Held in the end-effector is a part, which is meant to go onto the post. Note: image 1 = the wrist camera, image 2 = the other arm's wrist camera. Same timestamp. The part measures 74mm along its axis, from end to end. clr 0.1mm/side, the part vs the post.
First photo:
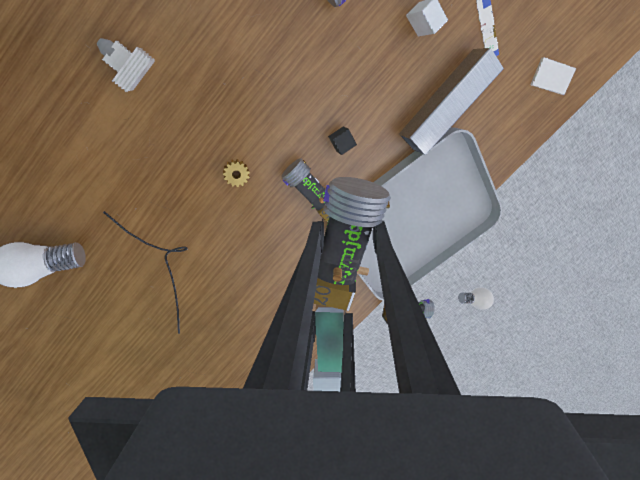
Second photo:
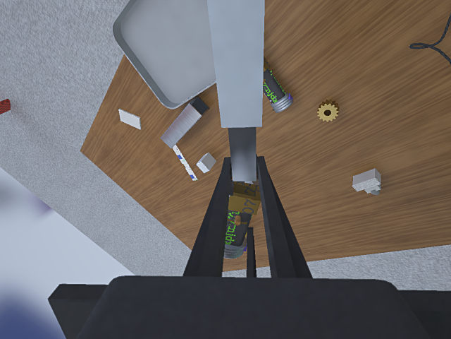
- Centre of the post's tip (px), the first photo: x=329, y=304
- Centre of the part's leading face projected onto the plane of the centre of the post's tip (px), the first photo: x=329, y=308
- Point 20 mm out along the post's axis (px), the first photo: x=328, y=276
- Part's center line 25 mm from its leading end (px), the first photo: x=338, y=263
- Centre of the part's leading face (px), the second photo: x=244, y=189
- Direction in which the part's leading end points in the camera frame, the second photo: [0.18, -0.82, -0.54]
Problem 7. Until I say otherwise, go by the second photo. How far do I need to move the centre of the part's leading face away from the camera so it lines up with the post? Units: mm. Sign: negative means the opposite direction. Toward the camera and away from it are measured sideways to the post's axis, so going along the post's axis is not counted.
4.3
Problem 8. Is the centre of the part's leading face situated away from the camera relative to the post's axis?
No
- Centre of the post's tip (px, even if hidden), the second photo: x=244, y=177
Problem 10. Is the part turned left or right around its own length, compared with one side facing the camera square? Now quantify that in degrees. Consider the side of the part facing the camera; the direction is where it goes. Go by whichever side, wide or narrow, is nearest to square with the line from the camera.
9 degrees right
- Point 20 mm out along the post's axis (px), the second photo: x=245, y=194
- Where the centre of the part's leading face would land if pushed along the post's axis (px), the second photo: x=244, y=181
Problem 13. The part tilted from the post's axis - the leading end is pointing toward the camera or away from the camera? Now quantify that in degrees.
10 degrees away
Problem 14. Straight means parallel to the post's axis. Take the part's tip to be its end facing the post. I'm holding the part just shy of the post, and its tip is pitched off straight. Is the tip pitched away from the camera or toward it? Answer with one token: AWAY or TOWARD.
AWAY
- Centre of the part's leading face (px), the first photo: x=329, y=295
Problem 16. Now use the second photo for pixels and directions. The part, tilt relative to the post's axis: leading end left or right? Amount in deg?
15 degrees right
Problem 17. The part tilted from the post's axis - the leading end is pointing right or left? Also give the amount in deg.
15 degrees right
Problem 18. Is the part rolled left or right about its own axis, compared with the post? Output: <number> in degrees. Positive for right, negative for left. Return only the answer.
0
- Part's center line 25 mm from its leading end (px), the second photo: x=238, y=212
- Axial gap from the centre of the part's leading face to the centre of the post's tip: 9.5 mm
